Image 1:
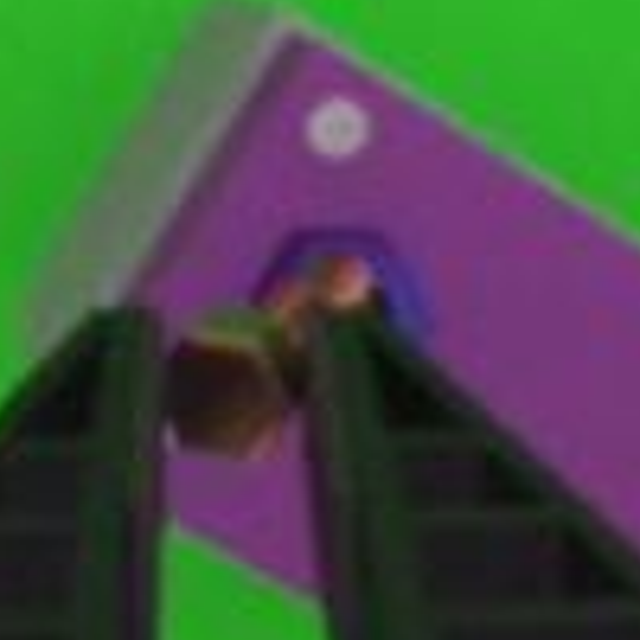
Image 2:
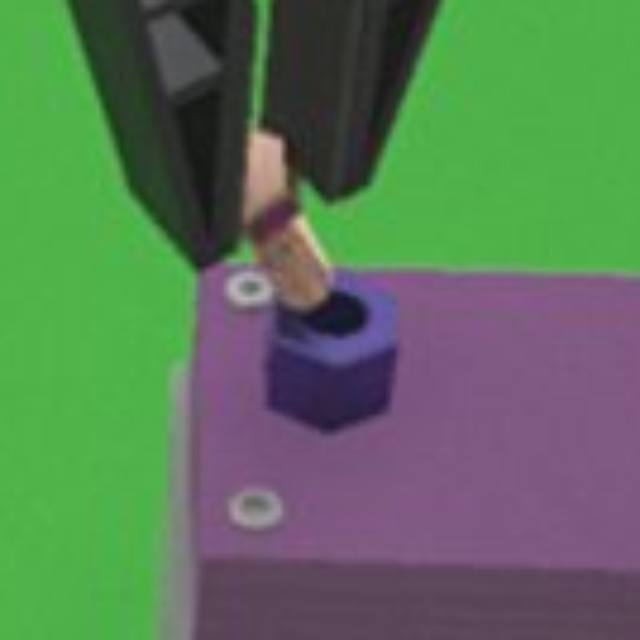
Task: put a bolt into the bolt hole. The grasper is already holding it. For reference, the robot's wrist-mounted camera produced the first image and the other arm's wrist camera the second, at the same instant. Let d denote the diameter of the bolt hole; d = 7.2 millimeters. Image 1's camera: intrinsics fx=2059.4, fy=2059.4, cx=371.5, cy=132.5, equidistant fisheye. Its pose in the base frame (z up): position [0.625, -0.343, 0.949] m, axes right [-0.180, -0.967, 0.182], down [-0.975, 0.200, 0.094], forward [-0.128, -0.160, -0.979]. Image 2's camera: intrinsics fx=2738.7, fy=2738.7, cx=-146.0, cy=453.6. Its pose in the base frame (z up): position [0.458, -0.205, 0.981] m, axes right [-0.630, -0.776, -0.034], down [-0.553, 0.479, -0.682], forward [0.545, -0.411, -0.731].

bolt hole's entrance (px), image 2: (335, 313)
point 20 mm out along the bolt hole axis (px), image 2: (354, 165)
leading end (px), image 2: (304, 284)

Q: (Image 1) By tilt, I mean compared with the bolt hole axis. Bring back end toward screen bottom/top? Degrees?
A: Toward screen top, 8.2°

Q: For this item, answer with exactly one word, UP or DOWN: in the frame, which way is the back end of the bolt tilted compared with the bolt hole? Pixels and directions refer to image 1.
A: DOWN

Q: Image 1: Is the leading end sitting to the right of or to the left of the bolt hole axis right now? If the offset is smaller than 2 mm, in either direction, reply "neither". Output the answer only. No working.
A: neither
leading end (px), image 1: (337, 282)
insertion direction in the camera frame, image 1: [-0.18, -0.09, 0.98]
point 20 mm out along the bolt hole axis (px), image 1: (398, 371)

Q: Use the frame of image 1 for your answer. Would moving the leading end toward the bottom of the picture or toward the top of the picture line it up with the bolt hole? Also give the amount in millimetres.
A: down, 3.6 mm
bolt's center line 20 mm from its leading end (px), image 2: (258, 202)
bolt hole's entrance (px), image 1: (351, 321)
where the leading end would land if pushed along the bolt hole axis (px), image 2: (302, 297)
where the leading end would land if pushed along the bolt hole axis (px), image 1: (333, 278)

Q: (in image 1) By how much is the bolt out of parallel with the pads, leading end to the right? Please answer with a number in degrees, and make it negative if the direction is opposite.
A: 21.3

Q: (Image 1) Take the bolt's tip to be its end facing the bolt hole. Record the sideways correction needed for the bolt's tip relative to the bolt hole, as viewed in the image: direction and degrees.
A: Left, 27.2°

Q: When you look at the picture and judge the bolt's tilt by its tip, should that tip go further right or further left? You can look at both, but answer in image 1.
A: The tip should go further left.
